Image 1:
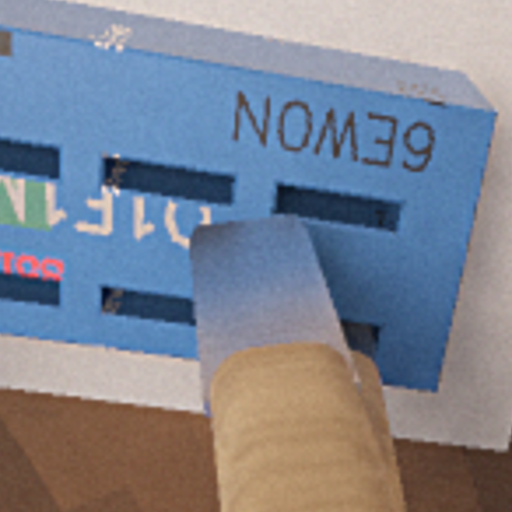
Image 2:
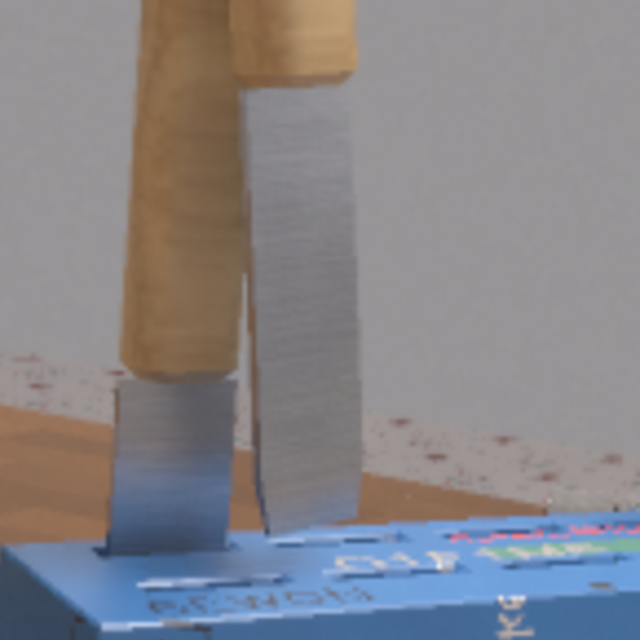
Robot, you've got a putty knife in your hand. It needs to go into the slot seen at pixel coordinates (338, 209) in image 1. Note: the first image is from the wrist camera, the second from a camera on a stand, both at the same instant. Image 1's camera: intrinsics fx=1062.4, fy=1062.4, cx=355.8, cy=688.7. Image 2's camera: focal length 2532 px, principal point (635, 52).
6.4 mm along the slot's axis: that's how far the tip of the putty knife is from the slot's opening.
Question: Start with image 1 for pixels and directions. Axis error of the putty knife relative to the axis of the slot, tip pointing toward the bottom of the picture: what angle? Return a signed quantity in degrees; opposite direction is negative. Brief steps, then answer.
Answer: Tip at (244, 223)
50 mm back along its center line: (272, 354)
If it were straight, that would be at (234, 337)
The difference has a component of 18.2 px toward the bottom of the picture
At about 8.22 px/mm, that's 18.2 / 8.22 = 2.2 mm
Its rear end leans asin(2.2 / 50) = 3° that way, so its tip points toward the top of the picture
Answer: -3
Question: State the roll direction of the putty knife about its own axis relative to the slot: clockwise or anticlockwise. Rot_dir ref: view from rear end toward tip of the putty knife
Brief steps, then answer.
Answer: Across its tip, its midline runs from (196, 228) to (292, 217)
Matched to the slot, that would run from (196, 216) to (292, 229)
So it's rolled about 13° anticlockwise
Answer: anticlockwise
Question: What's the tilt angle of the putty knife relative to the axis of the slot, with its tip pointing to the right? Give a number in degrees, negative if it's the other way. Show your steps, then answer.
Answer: Tip at (244, 223)
50 mm back along its center line: (272, 354)
If it were straight, that would be at (234, 337)
The difference has a component of 37.6 px to the right
At about 8.35 px/mm, that's 37.6 / 8.35 = 4.5 mm
Its rear end leans asin(4.5 / 50) = 5° that way, so its tip points to the left
Answer: -5
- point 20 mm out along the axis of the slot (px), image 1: (344, 245)
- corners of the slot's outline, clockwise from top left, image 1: (277, 184), (402, 204), (397, 233), (274, 214)
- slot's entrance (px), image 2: (216, 582)
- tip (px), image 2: (311, 526)
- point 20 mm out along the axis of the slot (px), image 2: (226, 438)
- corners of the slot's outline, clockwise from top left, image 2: (140, 583), (279, 574), (291, 581), (151, 591)
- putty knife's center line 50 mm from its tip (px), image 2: (298, 174)
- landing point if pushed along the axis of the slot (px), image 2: (308, 571)
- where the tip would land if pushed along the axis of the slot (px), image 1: (245, 212)
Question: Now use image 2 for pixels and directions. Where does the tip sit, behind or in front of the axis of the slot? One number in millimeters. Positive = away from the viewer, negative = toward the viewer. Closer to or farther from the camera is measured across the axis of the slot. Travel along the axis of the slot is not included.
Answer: 8.1
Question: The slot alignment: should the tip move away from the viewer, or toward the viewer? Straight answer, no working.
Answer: toward
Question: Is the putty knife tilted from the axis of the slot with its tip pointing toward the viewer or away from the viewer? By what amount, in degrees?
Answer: away, 1 deg
